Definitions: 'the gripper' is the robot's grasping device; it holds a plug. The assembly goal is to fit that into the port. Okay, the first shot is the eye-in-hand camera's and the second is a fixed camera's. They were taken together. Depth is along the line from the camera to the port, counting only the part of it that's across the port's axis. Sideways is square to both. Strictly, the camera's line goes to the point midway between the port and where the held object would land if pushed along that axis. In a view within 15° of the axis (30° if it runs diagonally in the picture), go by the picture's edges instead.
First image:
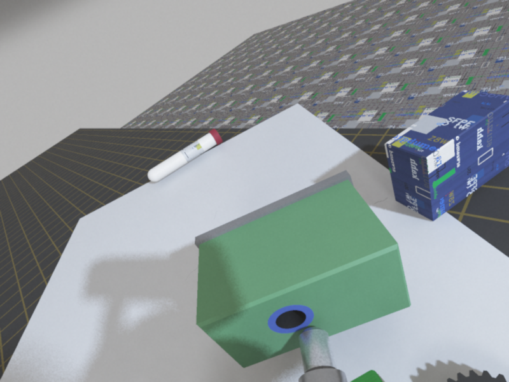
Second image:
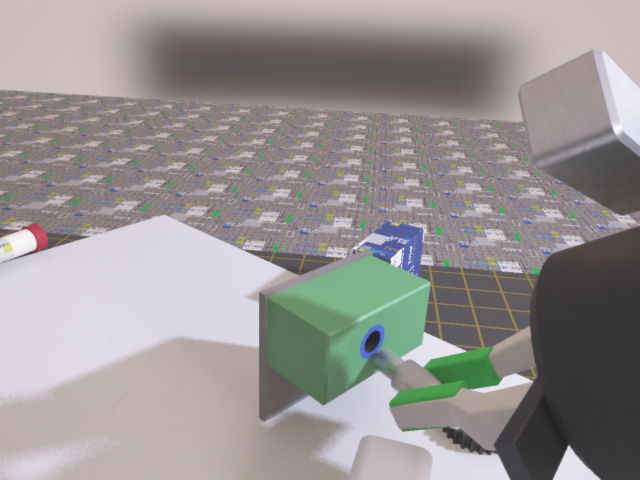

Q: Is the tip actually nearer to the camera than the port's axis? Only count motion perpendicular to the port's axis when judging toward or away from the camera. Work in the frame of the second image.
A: No
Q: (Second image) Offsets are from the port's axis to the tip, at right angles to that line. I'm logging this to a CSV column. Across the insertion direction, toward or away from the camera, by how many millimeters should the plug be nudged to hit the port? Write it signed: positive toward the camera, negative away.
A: 9
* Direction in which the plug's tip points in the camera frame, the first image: [-0.05, -0.60, 0.80]
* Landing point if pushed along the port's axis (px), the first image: (311, 328)
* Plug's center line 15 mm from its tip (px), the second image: (405, 376)
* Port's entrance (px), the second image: (372, 341)
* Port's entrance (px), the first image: (290, 319)
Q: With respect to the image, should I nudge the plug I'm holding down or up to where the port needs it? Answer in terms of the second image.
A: up
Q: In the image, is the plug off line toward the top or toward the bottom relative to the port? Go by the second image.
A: Toward the bottom
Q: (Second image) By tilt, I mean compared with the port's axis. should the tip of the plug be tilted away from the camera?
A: no
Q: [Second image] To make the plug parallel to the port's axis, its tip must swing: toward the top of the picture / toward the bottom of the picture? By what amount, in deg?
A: 5 deg down
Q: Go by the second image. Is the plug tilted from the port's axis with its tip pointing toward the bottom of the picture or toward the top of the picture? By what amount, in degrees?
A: 5 deg up
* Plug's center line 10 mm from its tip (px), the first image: (319, 364)
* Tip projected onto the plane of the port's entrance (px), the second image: (377, 355)
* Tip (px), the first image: (312, 332)
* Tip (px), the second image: (380, 357)
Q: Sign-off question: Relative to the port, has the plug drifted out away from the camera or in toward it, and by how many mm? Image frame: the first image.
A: Out away from the camera, 8 mm
